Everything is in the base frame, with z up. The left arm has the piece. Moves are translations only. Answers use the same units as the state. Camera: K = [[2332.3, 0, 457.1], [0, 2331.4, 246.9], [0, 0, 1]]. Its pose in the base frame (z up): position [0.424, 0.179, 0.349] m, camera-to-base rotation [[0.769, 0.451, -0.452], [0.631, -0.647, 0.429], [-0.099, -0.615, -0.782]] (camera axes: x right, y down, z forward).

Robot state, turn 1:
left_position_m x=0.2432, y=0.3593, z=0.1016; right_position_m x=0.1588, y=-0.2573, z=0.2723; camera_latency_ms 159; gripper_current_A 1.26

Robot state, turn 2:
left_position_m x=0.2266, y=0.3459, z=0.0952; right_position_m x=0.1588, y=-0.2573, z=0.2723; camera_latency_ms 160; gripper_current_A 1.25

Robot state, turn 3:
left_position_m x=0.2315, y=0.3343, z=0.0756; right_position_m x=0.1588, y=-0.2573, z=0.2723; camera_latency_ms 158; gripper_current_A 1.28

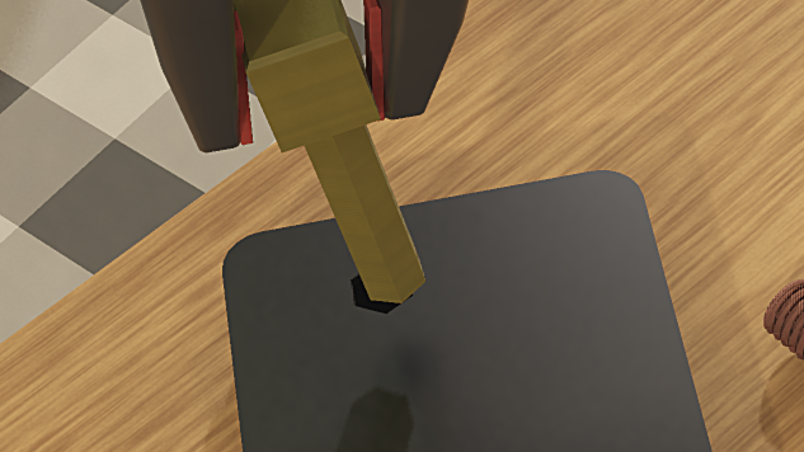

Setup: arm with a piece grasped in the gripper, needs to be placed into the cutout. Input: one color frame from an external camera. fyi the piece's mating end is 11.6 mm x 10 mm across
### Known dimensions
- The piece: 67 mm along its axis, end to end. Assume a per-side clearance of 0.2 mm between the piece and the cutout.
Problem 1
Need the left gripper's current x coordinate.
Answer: 0.2315 m
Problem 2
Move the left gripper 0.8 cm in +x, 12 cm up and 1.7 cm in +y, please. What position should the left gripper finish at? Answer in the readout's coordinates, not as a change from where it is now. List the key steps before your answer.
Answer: Now at x=0.2315, y=0.3343, z=0.0756
Move by x=0.0080, y=0.0170, z=0.1200
x: 0.2315 + 0.0080 = 0.2395
y: 0.3343 + 0.0170 = 0.3513
z: 0.0756 + 0.1200 = 0.1956
Answer: x=0.2395, y=0.3513, z=0.1956
